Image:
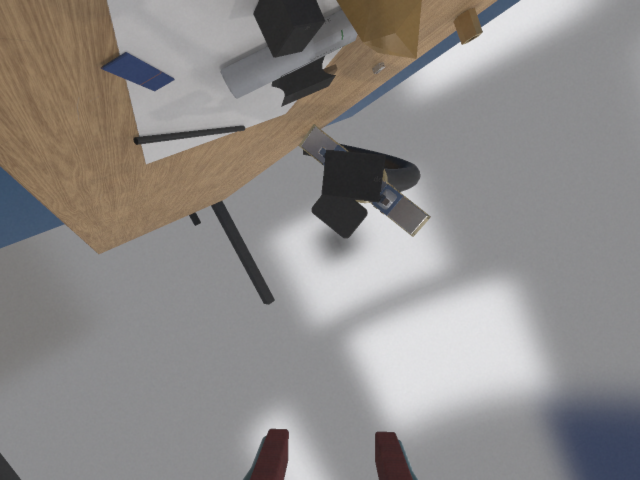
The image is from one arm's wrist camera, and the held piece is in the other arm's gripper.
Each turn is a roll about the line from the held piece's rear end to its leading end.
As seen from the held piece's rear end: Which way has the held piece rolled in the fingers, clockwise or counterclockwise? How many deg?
31.8° clockwise

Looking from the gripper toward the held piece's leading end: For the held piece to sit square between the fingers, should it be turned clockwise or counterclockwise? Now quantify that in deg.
31.8° counterclockwise

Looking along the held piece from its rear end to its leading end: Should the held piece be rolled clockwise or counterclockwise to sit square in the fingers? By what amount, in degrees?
31.8° counterclockwise

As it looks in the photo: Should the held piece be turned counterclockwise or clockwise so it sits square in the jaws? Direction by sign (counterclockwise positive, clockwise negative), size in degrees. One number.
-31.8
